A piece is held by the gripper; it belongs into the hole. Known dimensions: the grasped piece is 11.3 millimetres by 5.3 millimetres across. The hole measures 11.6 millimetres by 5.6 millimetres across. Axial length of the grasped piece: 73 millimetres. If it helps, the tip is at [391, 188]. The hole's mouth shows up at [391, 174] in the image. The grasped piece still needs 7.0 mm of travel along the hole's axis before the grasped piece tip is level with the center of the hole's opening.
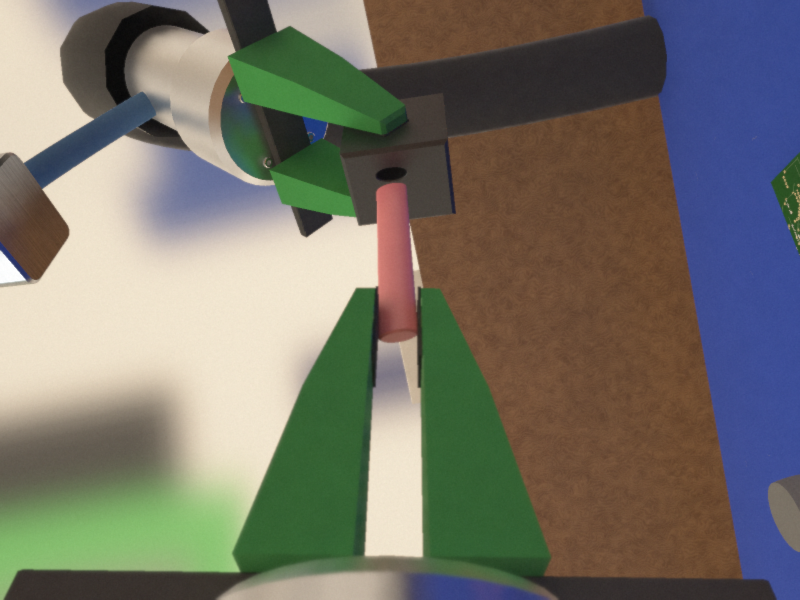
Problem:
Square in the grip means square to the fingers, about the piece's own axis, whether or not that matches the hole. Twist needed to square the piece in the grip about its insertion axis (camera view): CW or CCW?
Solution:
CW
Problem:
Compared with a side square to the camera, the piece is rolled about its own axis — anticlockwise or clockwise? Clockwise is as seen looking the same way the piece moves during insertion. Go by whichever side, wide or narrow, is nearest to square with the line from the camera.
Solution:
anticlockwise
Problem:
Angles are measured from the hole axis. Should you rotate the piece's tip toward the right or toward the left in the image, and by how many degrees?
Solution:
Toward the right, 2°
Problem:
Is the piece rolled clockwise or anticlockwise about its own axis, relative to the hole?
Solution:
anticlockwise
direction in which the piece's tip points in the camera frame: [-0.04, -0.70, 0.71]
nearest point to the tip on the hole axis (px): [391, 184]
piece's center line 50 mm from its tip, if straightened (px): [388, 281]
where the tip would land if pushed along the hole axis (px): [391, 178]
